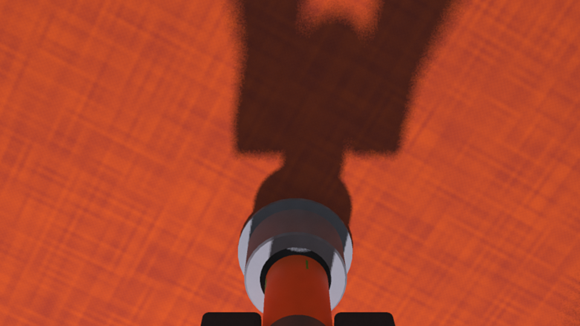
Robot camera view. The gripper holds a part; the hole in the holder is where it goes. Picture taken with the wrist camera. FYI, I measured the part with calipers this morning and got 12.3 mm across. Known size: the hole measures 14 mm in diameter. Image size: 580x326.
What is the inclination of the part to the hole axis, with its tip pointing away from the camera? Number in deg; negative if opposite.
0
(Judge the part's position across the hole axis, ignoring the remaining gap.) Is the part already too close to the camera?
No
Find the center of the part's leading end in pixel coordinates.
[296, 283]
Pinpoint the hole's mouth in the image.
[295, 279]
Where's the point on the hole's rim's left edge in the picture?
[259, 280]
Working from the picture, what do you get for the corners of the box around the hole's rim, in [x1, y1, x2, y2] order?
[259, 247, 331, 311]
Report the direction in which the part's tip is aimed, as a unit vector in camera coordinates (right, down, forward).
[0.00, -0.32, 0.95]
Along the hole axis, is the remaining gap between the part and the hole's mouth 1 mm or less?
Yes
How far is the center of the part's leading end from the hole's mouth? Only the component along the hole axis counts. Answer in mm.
0.2 mm
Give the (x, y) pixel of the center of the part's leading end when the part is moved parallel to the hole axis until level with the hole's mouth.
[296, 282]
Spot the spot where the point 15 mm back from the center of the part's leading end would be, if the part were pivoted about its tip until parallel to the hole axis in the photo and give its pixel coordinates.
[297, 324]
